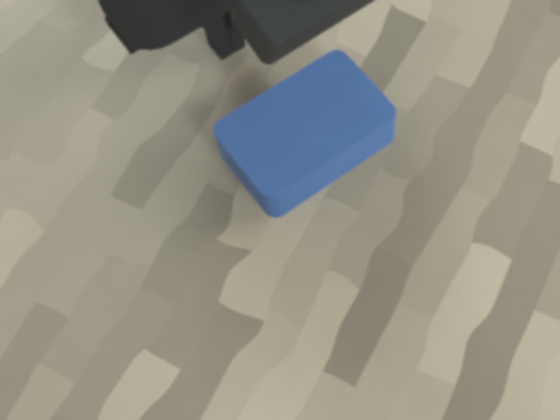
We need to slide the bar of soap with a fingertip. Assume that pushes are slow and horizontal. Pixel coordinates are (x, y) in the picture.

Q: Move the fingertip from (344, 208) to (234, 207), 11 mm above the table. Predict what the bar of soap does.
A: It slides, and turns clockwise by about 20° (seen from above).
